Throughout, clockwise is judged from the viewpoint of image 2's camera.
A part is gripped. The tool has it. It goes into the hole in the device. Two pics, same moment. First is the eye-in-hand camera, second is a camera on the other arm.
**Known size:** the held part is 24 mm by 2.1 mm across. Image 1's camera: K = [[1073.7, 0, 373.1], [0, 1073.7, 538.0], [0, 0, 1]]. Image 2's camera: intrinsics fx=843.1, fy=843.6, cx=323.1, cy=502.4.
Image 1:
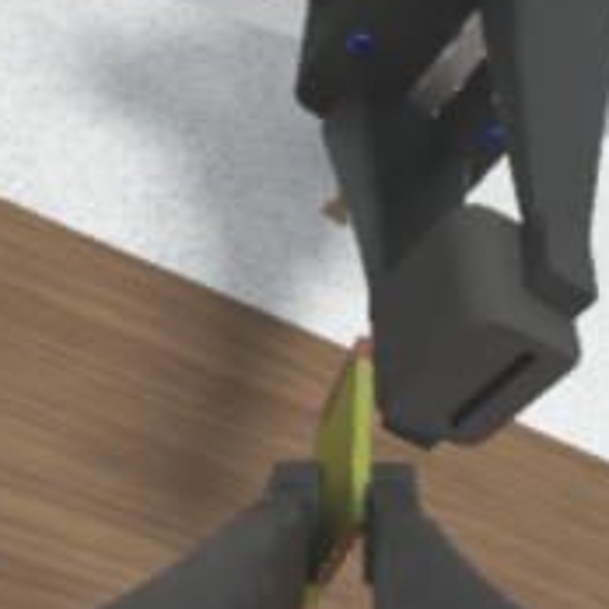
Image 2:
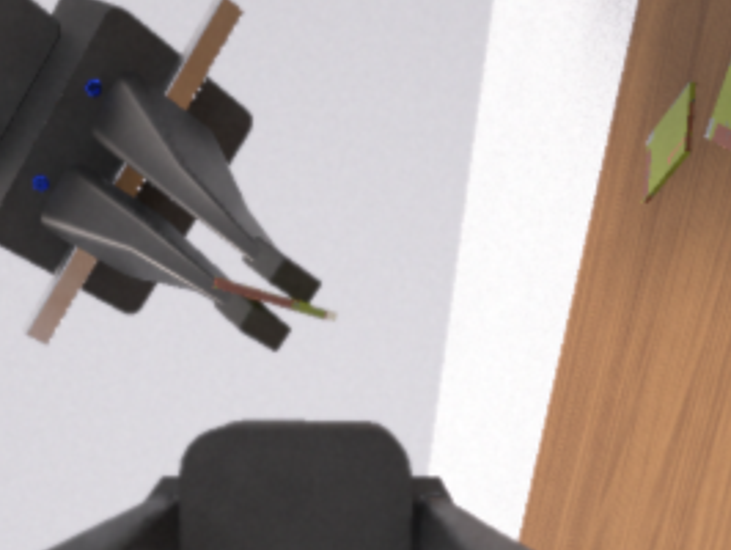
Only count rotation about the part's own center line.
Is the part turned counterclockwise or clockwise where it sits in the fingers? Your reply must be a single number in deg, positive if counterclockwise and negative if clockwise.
18

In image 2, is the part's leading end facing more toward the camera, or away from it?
toward

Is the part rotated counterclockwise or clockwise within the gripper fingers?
counterclockwise
